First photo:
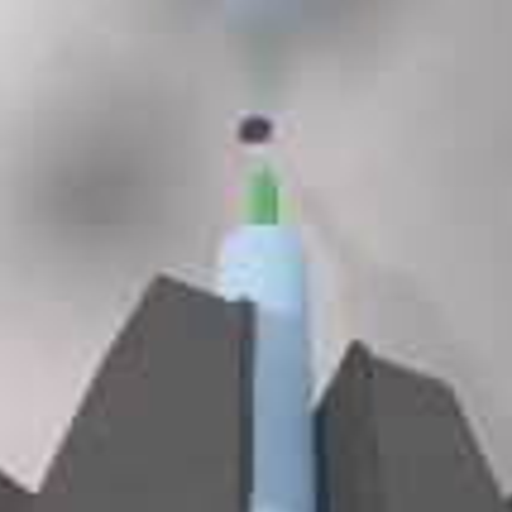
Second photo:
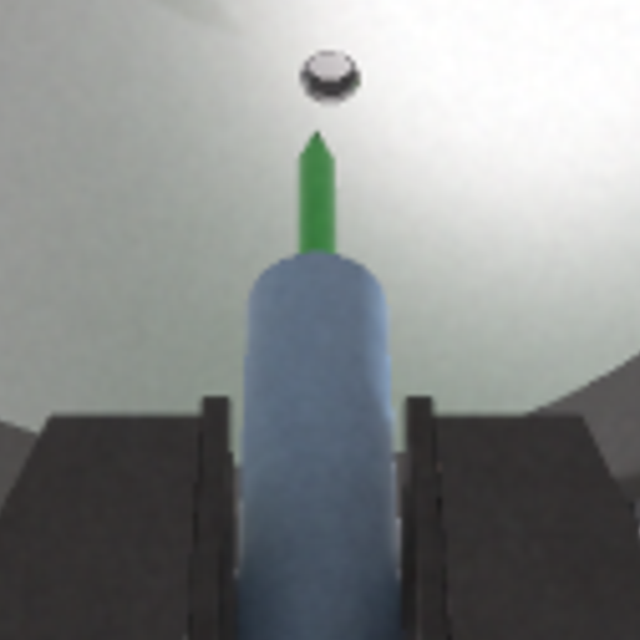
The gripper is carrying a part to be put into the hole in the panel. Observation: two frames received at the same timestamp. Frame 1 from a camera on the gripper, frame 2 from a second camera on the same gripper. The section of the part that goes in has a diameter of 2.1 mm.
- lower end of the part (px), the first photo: [264, 168]
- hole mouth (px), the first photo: [256, 133]
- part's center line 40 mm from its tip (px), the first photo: [261, 438]
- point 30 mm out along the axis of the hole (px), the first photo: [252, 310]
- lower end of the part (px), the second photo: [316, 133]
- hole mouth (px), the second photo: [330, 77]
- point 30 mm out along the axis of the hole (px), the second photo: [335, 406]
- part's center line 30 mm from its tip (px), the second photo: [318, 490]
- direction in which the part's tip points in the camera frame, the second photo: [-0.07, -0.66, 0.75]
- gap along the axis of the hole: 6.0 mm
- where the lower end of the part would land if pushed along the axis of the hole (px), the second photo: [315, 77]
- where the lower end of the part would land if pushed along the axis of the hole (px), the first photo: [264, 137]
